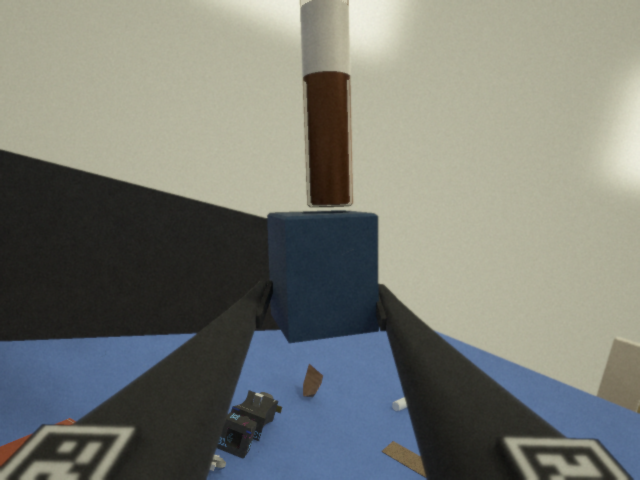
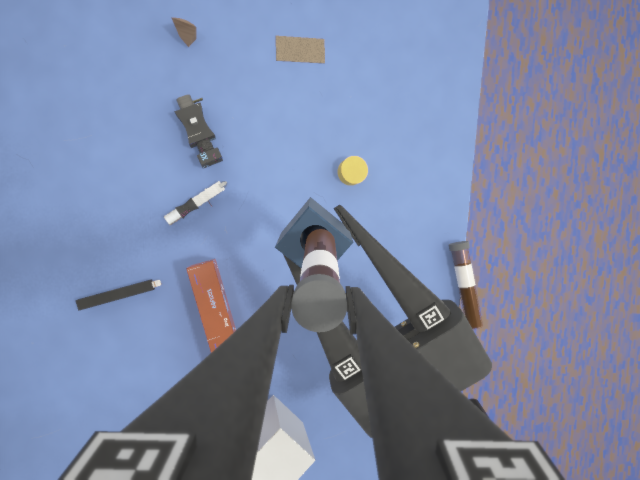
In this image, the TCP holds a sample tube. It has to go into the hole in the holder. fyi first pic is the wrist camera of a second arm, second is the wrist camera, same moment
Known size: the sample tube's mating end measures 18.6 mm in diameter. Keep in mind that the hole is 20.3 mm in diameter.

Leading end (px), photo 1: (330, 206)
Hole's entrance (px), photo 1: (325, 212)
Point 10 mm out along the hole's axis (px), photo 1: (324, 187)
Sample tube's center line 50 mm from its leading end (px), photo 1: (326, 76)
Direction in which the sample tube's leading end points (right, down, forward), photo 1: [0.03, 0.99, 0.12]
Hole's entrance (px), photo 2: (315, 240)
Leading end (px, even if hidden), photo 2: (320, 242)
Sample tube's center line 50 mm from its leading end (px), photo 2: (320, 267)
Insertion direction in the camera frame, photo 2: [0.00, -0.24, 0.97]
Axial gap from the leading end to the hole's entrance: 2.4 mm
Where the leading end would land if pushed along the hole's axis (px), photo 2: (320, 241)
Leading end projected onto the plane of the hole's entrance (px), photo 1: (330, 212)
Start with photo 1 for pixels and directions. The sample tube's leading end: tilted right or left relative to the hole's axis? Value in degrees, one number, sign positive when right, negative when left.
0.6
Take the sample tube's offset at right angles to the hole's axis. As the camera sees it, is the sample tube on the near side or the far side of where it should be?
the near side
